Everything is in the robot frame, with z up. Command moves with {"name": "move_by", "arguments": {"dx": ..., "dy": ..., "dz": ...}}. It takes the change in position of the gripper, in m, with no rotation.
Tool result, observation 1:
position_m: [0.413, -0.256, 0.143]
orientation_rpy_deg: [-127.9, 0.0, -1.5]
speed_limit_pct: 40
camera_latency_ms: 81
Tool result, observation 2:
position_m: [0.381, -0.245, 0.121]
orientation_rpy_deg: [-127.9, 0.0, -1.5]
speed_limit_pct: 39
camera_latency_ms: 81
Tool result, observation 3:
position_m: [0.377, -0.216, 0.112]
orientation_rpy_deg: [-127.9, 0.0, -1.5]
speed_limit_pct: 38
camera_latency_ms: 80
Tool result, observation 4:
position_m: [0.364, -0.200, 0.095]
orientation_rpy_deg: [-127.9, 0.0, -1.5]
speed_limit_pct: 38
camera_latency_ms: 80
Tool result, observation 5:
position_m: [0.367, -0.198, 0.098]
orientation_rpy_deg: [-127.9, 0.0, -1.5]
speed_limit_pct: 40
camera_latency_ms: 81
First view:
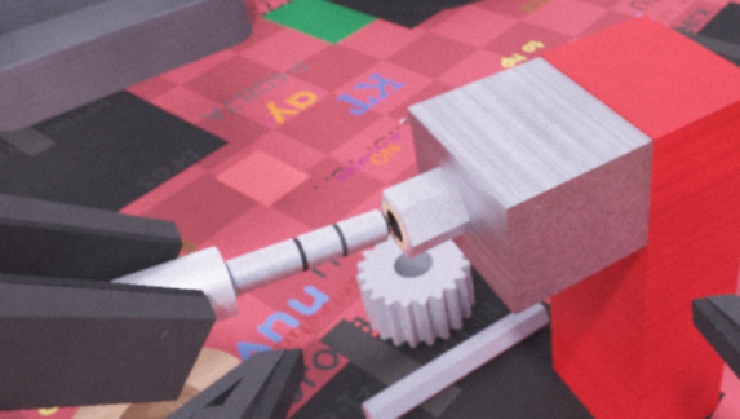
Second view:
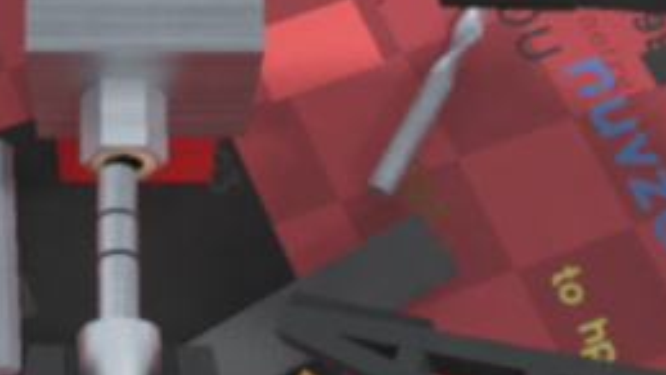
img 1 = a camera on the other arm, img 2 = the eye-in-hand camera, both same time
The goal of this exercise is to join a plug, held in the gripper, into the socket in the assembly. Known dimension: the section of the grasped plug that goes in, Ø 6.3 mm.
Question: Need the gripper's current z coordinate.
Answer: 0.098
